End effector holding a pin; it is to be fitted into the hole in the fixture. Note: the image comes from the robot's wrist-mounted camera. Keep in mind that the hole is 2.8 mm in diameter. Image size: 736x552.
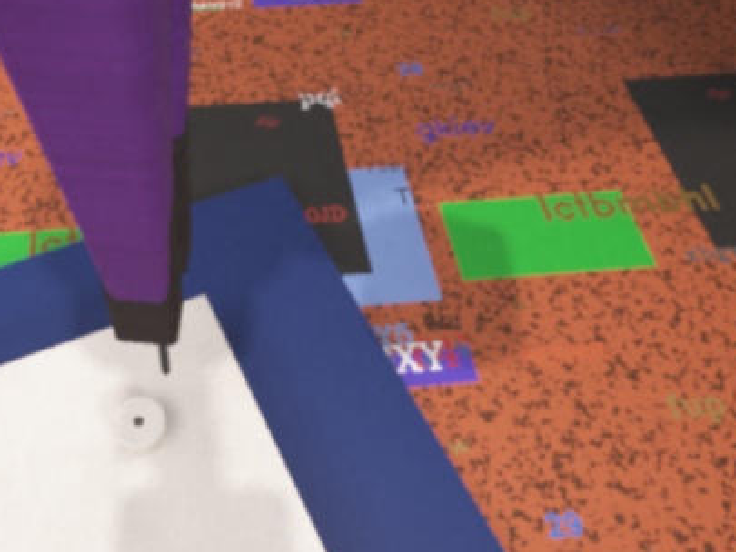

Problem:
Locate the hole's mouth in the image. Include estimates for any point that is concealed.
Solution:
(138, 420)
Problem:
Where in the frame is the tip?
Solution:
(166, 375)
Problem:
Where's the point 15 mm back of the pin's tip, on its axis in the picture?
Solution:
(163, 347)
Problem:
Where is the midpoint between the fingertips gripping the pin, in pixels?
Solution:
(155, 285)
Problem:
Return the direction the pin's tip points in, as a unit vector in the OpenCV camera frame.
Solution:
[0.00, 0.51, 0.86]
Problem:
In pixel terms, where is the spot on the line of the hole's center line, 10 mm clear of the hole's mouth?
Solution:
(135, 405)
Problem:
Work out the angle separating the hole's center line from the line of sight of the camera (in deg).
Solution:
21°
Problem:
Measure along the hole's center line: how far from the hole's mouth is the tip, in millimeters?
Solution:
15.9 mm
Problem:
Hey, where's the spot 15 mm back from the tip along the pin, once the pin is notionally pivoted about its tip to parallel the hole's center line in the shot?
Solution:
(163, 347)
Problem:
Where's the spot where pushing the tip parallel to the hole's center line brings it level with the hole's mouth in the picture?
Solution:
(169, 400)
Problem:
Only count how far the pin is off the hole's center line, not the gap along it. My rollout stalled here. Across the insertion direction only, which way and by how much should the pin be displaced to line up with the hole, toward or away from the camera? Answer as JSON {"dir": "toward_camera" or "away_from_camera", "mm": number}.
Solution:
{"dir": "toward_camera", "mm": 3.5}
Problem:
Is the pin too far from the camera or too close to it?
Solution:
Too far from the camera, by 3.5 mm.
